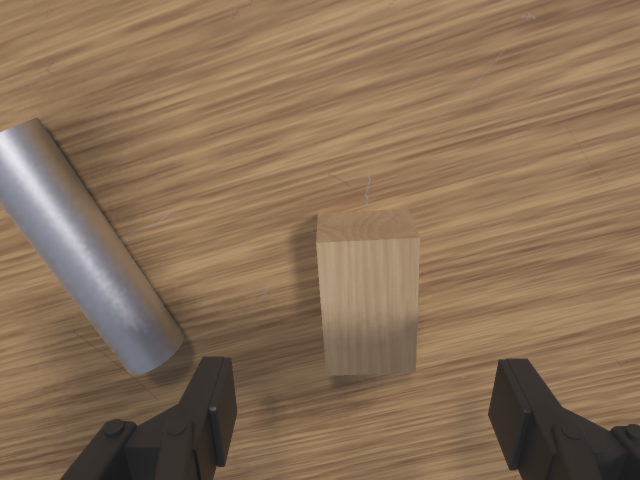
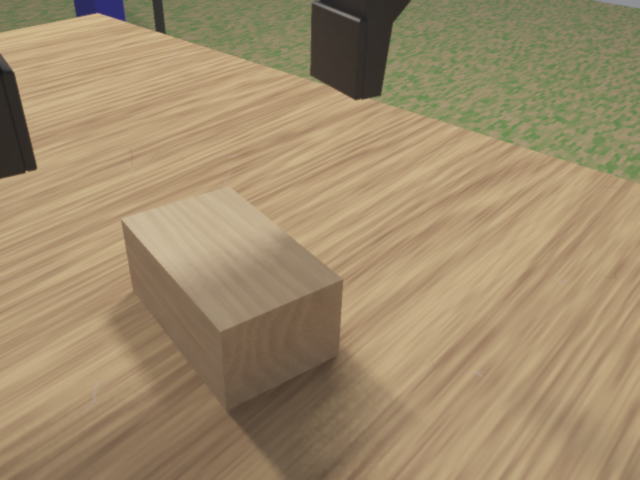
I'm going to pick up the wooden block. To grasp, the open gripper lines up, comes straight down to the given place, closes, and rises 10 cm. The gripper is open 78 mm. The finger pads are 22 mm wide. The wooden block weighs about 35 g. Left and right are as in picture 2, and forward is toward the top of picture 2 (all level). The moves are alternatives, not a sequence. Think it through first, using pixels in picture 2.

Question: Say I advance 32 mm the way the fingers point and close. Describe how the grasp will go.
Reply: Open fingertips: (56, 271) and (327, 192)
Their height above the table: 34 mm
Way in: clear.
Between the pads: nothing. They close 8 mm short of it.
Answer: The fingers miss it, and close on air.

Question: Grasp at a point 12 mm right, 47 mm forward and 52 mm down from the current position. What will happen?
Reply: Open fingertips: (157, 237) and (356, 180)
Their height above the table: 14 mm
Way in: a finger hits the wooden block at (159, 221).
Answer: A finger hits the wooden block on the way in.

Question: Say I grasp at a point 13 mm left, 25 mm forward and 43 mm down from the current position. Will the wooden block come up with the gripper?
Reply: Open fingertips: (49, 248) and (288, 183)
Their height above the table: 23 mm
Way in: clear.
The fingers overlap it by 3 mm from their tips.
Width at the pads: 36 mm
Once gripped, the pads press on it head-on.
Weight: about 35 g
Center of mass: (227, 285), 25 mm horizontally from the middle of where it's gripped
The pads can hold that.
Answer: Yes

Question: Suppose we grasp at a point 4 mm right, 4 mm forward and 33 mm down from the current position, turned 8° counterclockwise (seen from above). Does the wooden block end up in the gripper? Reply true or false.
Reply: Open fingertips: (89, 274) and (331, 181)
Their height above the table: 34 mm
Way in: clear.
Between the pads: nothing. They close 7 mm short of it.
Answer: false
